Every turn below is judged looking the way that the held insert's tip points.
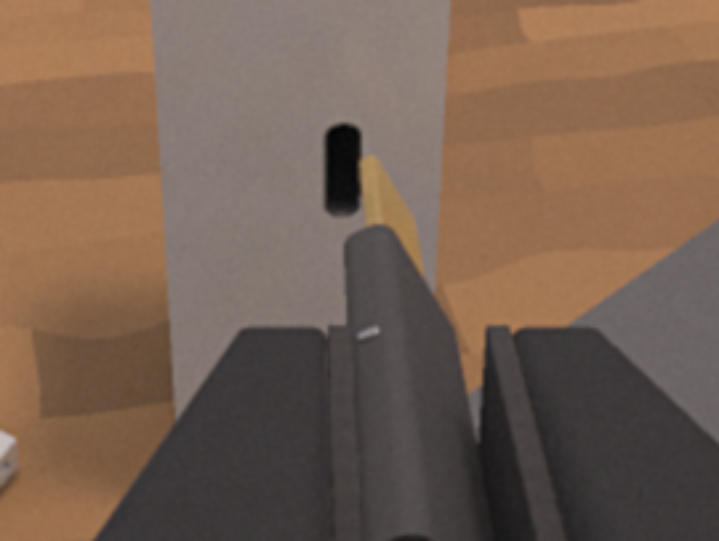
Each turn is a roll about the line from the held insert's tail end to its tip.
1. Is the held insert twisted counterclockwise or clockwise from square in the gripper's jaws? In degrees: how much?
counterclockwise, 28°
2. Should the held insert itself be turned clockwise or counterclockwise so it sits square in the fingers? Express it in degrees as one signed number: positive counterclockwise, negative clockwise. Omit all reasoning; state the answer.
-28
